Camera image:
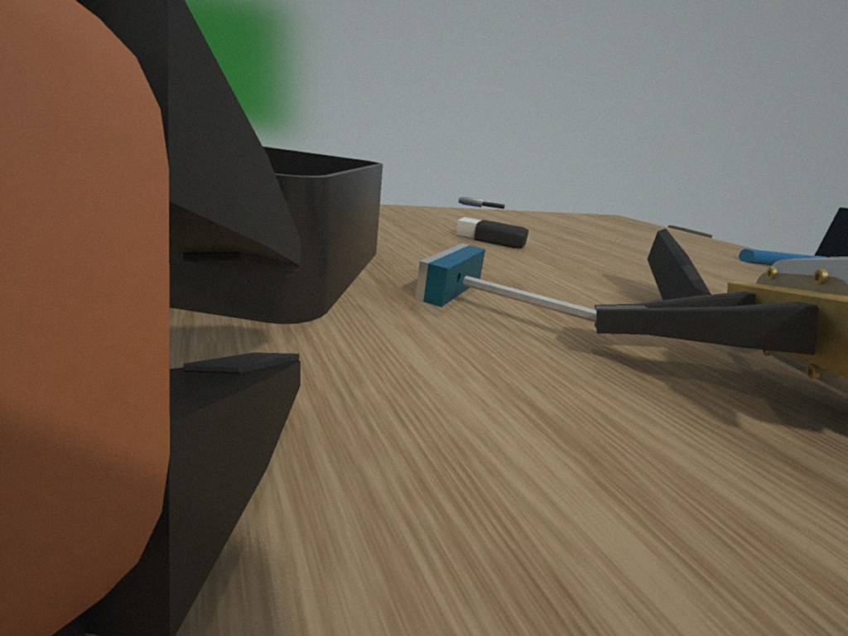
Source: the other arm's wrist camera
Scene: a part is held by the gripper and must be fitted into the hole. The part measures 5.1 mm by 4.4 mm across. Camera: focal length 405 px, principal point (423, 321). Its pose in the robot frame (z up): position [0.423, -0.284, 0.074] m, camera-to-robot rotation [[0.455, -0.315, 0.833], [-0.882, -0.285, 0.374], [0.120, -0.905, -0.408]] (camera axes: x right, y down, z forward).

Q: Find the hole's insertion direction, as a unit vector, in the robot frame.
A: [0.00, 1.00, 0.00]
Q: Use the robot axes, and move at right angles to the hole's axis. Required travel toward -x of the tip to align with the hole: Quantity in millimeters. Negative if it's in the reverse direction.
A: -4.4
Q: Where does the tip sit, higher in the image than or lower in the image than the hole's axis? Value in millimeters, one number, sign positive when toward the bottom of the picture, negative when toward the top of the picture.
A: 0.6
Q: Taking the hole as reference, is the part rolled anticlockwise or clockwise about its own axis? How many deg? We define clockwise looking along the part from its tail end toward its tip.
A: Can't tell exactly from this view: probably between 18 degrees clockwise and 27 degrees anticlockwise. A closer look or another angle would help.
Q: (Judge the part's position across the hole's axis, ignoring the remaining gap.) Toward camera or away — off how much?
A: 4.5 mm toward the camera.
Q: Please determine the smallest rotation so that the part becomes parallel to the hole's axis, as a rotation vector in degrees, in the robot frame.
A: [2, 0, 8]
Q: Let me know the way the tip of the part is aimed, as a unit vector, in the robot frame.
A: [0.14, 0.99, -0.04]
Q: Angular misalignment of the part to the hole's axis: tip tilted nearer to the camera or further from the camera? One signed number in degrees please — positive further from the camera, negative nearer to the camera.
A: 8
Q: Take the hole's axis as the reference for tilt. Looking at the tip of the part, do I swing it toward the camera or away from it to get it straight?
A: Toward
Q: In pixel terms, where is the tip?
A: (464, 280)
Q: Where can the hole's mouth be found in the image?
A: (458, 277)
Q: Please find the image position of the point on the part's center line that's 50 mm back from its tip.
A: (563, 307)
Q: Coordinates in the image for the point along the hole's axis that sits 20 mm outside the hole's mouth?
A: (495, 287)
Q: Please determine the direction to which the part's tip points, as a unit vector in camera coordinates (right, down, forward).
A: [-0.82, -0.29, 0.50]
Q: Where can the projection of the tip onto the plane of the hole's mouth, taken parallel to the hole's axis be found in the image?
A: (455, 278)
